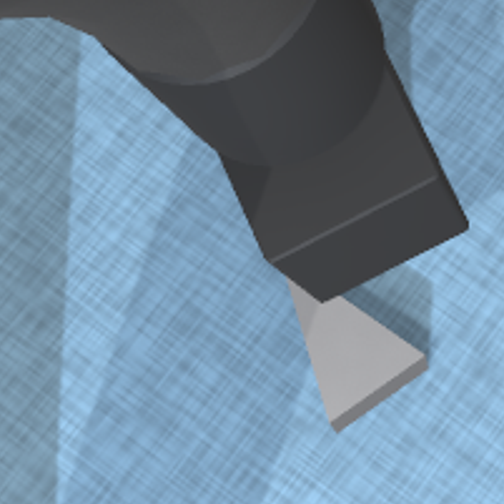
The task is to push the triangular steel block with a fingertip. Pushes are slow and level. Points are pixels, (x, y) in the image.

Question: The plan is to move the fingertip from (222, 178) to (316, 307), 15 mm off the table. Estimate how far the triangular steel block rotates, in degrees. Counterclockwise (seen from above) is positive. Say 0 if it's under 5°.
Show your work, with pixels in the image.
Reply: In the image, it goes mostly down.
The center of mass is at (347, 350).
The push's line passes through the center of mass.
Pushing down, through the center of mass, slides it with almost no turn.
Answer: 0
